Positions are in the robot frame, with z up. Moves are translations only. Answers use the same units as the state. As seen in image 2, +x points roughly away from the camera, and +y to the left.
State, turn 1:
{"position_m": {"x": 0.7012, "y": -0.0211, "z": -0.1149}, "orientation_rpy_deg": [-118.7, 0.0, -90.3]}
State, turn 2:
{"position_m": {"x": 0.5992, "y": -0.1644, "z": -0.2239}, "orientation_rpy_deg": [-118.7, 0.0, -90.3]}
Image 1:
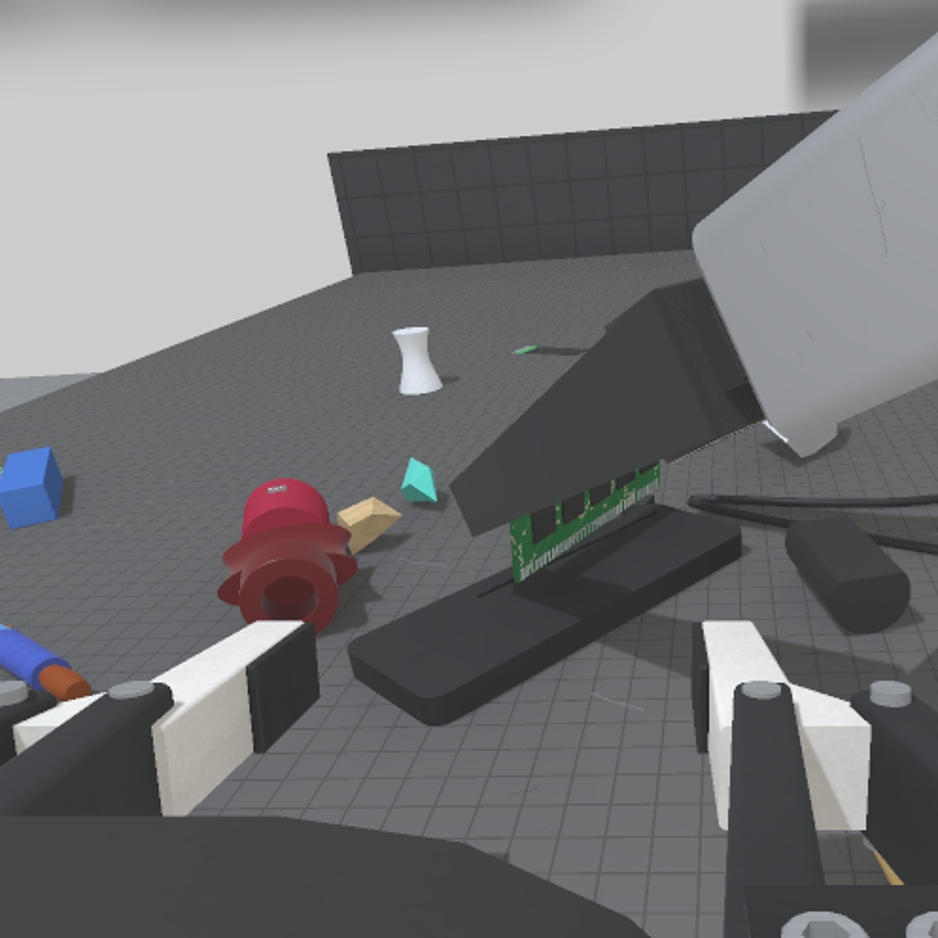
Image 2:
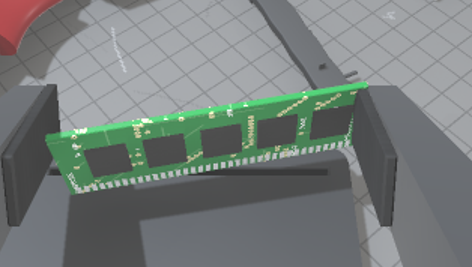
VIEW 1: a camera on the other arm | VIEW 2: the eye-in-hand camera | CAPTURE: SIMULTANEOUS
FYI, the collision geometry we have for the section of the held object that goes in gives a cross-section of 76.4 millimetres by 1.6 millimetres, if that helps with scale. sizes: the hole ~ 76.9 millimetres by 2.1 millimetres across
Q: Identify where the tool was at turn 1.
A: {"x": 0.7012, "y": -0.0211, "z": -0.1149}

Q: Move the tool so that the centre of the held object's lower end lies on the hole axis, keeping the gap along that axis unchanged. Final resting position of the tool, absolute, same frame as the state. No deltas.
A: {"x": 0.6013, "y": -0.1572, "z": -0.2239}

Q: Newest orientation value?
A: [-118.7, 0.0, -90.3]
